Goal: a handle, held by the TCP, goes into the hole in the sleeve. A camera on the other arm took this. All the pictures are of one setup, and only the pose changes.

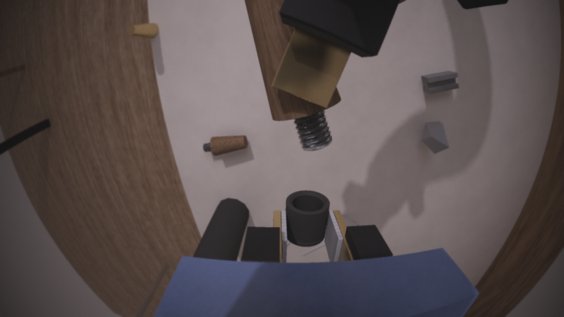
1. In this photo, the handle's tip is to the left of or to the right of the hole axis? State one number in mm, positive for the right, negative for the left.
2.3

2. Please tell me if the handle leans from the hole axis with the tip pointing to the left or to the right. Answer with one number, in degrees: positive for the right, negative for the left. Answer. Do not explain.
19
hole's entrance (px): (308, 200)
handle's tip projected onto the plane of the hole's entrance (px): (312, 200)
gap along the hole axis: 31.9 mm

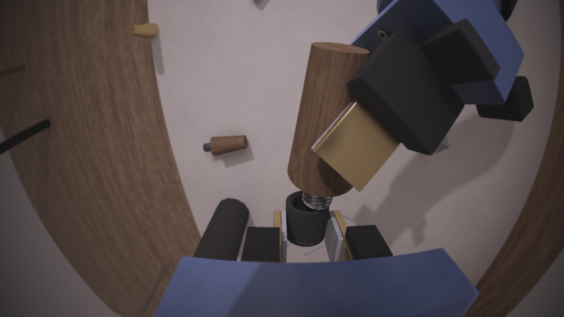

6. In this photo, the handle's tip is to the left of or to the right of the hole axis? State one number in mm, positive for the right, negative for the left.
4.6

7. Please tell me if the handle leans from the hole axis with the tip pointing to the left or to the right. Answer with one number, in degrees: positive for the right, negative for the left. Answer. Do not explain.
-3

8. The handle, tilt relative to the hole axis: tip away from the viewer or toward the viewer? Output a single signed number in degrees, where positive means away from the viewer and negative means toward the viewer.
14
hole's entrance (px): (308, 200)
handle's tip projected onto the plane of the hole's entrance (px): (316, 203)
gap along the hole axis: 2.8 mm

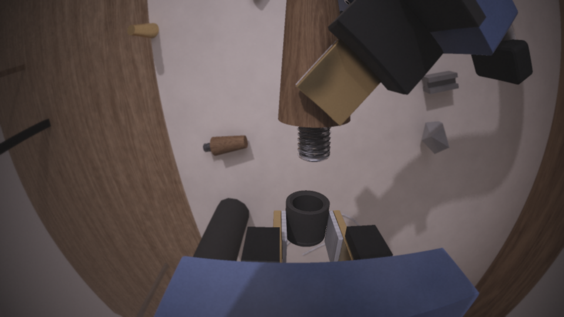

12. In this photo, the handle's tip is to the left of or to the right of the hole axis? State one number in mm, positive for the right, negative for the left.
1.0

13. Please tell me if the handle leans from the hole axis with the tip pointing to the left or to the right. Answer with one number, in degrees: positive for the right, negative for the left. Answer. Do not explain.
3

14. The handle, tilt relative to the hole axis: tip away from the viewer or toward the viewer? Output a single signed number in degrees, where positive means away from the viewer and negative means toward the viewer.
2
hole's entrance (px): (308, 200)
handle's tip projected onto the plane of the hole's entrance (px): (309, 203)
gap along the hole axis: 26.9 mm

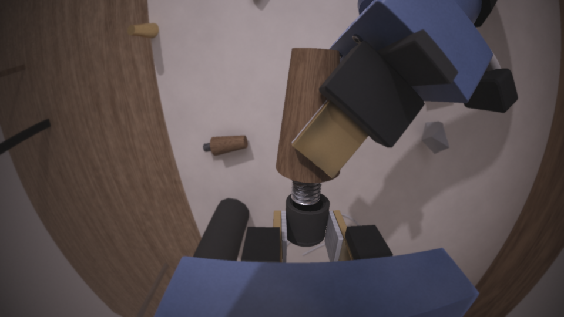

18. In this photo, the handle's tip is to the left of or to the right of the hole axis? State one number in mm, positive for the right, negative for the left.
-1.5

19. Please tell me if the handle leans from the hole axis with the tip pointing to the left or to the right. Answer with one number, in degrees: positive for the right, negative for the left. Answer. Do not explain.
-1

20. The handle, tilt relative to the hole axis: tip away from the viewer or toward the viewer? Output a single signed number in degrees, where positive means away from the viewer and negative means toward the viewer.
1
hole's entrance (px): (308, 200)
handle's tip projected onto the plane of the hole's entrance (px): (305, 198)
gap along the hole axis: 0.6 mm

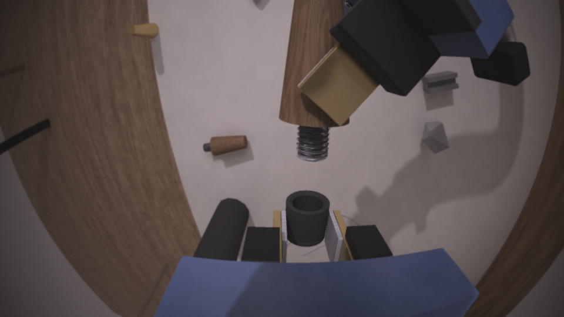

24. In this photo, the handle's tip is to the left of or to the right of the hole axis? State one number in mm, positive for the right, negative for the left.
0.0

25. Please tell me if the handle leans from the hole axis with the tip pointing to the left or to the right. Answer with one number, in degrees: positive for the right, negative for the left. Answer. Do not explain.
0

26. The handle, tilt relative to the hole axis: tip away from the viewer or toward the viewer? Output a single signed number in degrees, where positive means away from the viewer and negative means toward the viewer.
0
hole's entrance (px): (308, 200)
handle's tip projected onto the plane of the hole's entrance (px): (308, 200)
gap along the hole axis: 26.0 mm

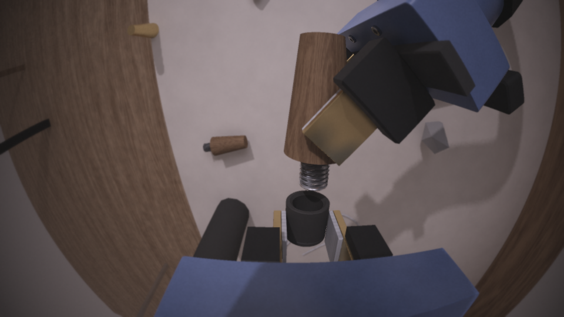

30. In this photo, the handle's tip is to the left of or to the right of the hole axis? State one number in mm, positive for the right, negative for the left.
1.9

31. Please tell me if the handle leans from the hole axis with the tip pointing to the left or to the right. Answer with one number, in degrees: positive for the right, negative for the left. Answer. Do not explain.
0

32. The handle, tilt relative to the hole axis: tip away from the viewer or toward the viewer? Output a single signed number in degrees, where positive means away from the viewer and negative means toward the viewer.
0
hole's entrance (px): (308, 200)
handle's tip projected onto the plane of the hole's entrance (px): (311, 196)
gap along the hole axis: 7.9 mm

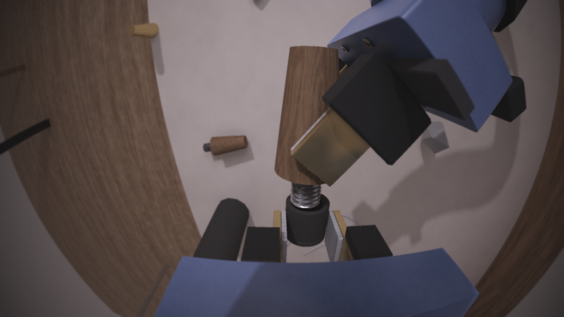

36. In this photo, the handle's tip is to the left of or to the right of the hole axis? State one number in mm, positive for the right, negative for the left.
-1.5

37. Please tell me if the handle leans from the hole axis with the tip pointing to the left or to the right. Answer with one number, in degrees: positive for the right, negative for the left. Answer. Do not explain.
0

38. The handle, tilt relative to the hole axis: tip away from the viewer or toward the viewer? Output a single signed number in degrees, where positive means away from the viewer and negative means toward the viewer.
0
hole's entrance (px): (308, 200)
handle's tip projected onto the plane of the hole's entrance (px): (305, 202)
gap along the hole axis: 0.9 mm
